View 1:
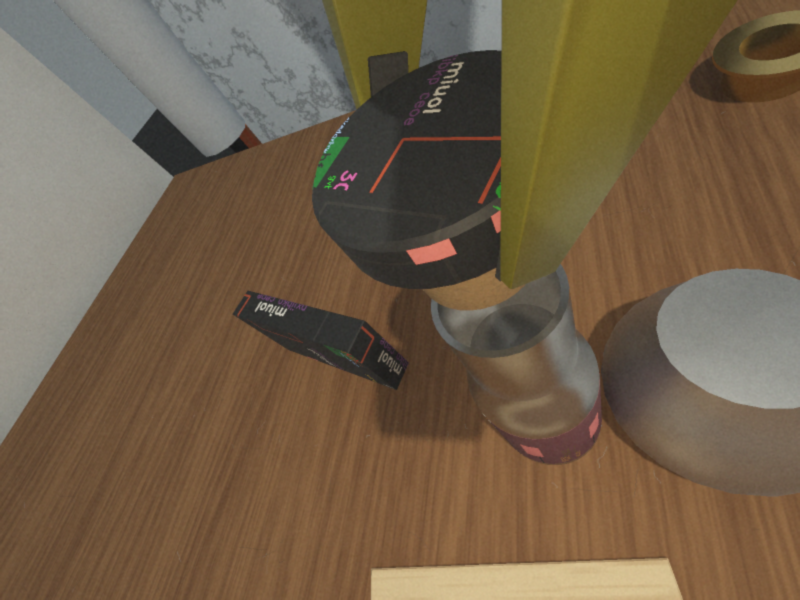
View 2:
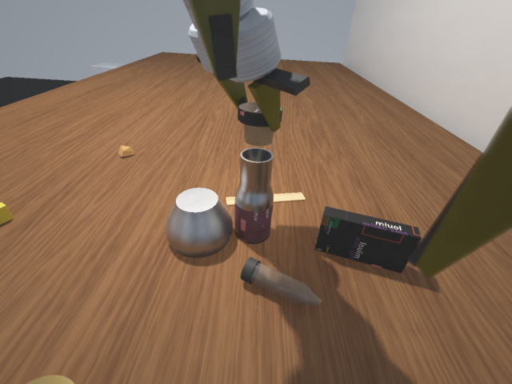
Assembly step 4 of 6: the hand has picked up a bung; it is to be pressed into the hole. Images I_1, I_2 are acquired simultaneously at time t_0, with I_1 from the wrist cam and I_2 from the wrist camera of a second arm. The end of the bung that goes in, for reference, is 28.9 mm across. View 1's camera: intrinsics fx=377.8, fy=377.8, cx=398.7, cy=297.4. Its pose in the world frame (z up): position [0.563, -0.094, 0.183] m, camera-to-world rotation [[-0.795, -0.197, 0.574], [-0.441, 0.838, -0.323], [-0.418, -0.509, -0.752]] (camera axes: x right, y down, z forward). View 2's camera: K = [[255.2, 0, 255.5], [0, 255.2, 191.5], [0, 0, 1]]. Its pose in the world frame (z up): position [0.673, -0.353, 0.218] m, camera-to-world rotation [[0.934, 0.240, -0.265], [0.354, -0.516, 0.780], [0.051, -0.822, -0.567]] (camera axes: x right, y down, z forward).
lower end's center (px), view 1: [475, 255]
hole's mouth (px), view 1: [494, 294]
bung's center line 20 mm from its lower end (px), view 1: [445, 190]
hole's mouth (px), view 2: [256, 154]
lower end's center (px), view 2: [258, 140]
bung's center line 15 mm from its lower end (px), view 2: [259, 125]
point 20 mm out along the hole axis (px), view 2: [257, 135]
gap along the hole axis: 15.3 mm
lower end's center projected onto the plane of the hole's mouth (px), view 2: [257, 155]
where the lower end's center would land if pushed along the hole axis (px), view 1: [491, 292]
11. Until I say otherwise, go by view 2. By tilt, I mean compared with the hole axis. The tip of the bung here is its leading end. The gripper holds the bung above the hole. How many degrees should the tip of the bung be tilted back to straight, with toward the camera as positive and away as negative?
-2°
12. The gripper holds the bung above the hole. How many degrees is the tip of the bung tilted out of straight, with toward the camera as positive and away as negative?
+2°
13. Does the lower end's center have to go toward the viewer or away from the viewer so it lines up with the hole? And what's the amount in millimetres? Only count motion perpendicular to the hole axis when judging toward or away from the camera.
0.6 mm away
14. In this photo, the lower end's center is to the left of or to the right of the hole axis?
right
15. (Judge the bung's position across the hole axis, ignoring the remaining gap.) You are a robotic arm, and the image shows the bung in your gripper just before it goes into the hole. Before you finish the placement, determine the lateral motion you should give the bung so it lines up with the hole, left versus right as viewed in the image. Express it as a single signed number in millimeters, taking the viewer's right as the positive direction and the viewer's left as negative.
-0.8 mm
